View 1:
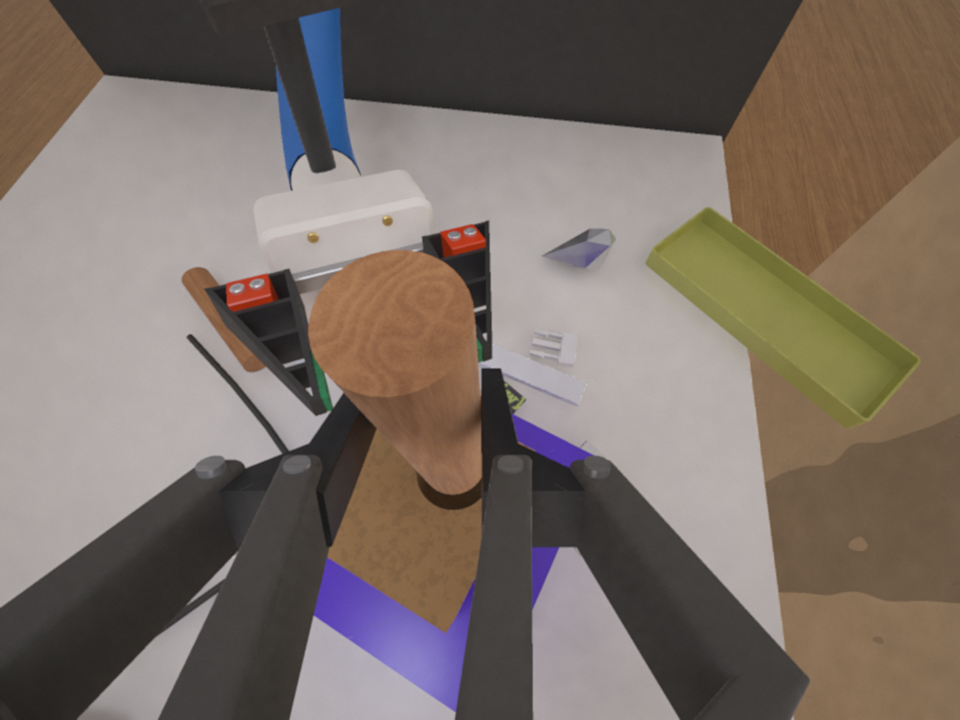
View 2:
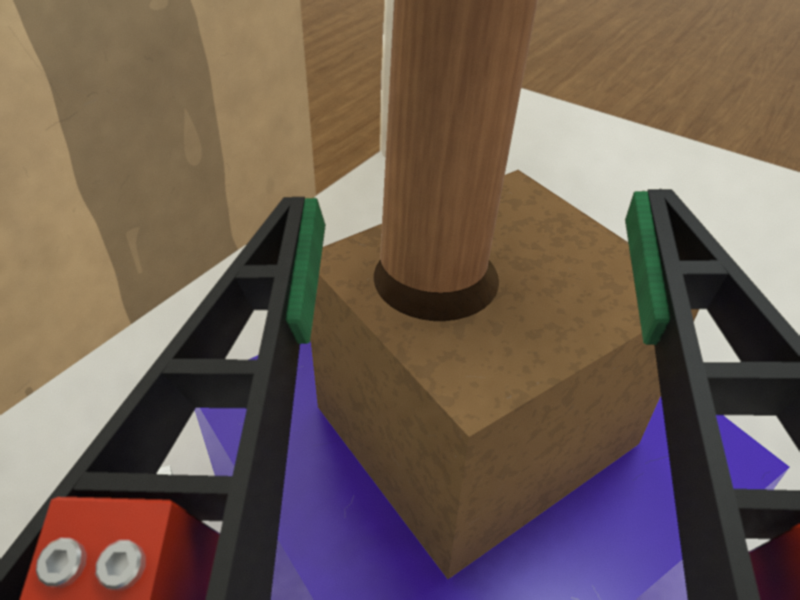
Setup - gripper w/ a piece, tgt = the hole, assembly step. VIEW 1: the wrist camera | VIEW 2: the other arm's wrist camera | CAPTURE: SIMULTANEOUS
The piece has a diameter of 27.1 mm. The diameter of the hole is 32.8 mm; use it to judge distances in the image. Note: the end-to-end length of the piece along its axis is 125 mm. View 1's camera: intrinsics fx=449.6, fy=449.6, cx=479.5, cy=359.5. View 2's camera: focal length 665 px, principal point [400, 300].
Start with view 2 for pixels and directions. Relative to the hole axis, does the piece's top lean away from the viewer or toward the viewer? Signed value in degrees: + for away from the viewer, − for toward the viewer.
2
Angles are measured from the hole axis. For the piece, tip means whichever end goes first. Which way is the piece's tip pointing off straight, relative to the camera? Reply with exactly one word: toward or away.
toward
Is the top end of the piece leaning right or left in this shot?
Right.
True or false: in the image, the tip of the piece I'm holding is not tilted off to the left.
False
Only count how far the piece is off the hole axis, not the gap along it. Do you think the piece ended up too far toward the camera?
Yes
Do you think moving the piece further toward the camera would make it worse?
Yes
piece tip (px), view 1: [453, 460]
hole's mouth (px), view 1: [454, 470]
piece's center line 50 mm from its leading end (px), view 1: [440, 431]
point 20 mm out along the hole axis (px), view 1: [451, 459]
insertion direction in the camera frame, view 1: [0.00, 0.44, 0.90]
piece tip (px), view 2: [434, 257]
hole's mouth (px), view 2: [436, 277]
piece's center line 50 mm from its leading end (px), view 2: [457, 59]
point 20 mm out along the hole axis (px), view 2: [440, 214]
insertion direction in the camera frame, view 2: [-0.02, 0.73, 0.68]
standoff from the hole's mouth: 8 mm
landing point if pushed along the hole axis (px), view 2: [432, 282]
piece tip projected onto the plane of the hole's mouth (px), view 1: [454, 465]
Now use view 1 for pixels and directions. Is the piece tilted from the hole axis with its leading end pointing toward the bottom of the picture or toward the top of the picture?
up
